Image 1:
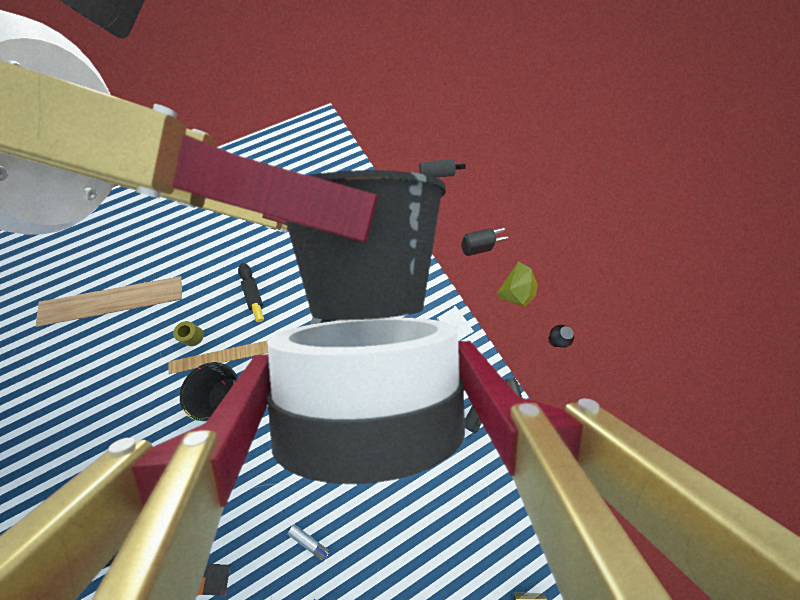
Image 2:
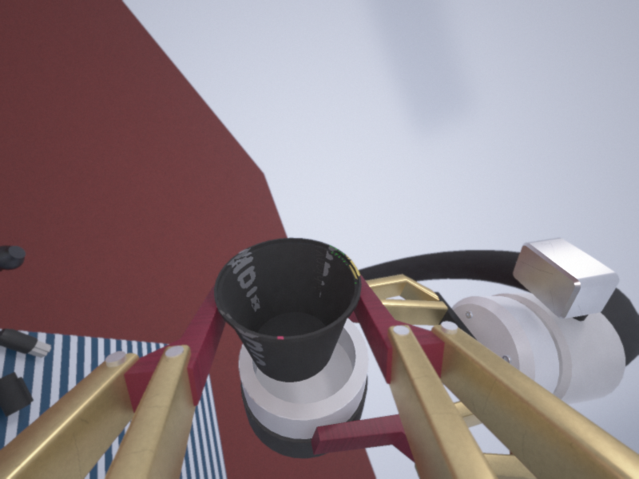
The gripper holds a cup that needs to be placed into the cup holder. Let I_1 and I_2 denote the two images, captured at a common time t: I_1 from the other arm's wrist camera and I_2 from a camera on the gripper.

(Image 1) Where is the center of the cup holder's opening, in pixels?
(364, 331)
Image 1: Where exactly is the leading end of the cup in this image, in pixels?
(368, 311)
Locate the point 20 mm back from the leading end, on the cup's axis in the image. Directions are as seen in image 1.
(365, 256)
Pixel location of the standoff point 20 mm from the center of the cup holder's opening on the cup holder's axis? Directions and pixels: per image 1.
(361, 274)
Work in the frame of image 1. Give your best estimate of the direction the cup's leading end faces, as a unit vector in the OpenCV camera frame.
[0.05, 0.99, 0.09]
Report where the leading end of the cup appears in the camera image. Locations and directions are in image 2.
(292, 343)
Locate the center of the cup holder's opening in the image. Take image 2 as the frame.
(304, 351)
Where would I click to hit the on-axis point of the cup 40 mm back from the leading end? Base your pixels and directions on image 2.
(289, 283)
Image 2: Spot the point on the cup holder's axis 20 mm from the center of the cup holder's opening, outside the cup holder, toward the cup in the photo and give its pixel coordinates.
(303, 325)
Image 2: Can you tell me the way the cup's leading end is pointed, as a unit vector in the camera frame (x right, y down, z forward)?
[-0.01, 0.82, 0.57]
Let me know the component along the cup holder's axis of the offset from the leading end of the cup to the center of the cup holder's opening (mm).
6.1 mm
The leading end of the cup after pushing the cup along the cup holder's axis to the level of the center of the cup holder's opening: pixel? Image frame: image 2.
(293, 350)
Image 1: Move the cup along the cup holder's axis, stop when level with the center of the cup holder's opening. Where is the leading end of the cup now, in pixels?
(369, 328)
